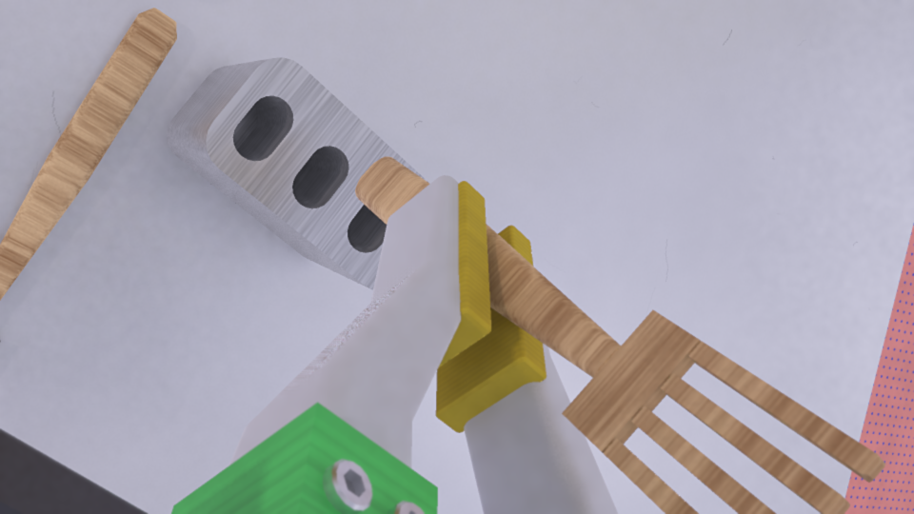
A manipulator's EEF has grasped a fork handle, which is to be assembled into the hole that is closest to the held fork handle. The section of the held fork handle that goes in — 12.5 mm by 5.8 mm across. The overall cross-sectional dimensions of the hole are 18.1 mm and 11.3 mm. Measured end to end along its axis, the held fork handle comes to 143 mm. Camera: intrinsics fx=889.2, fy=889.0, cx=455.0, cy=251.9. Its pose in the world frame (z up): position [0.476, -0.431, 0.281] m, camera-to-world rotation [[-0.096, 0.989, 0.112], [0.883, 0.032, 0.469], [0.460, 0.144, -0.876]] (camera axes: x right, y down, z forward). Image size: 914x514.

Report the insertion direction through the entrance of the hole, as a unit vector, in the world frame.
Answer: [0.00, 0.00, -1.00]
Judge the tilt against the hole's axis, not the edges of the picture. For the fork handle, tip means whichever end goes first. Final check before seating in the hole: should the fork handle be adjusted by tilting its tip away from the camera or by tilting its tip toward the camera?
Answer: It should be adjusted by tilting its tip 2° toward the camera.
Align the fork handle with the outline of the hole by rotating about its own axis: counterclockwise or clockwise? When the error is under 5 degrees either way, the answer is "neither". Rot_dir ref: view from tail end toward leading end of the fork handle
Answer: neither
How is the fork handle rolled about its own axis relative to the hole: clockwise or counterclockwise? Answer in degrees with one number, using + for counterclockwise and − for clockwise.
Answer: 0
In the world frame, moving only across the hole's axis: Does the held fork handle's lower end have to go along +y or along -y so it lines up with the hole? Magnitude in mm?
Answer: -y, 2 mm
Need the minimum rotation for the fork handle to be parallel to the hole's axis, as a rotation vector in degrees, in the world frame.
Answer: [-3, -10, 0]
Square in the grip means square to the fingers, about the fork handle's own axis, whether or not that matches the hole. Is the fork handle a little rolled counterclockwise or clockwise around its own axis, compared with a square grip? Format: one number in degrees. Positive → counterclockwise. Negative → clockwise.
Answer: -1
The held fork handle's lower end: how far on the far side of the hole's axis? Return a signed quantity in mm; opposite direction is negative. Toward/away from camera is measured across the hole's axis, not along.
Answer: 2
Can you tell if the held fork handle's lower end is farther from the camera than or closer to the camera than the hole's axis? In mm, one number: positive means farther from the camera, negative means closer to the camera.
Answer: 2
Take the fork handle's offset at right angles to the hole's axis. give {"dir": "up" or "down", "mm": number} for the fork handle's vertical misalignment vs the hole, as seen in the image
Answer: {"dir": "up", "mm": 3}
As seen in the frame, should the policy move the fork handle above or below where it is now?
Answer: Below
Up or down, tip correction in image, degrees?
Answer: Down 11°
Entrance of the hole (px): x=321, y=177
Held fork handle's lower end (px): x=371, y=175
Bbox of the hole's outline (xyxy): [292, 145, 348, 208]
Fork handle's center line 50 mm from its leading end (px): x=453, y=240
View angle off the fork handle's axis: 23 degrees
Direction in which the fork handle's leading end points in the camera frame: [-0.39, -0.32, 0.86]
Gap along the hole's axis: 30 mm
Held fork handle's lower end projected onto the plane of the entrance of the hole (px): x=329, y=167
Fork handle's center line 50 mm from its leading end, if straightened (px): x=472, y=193
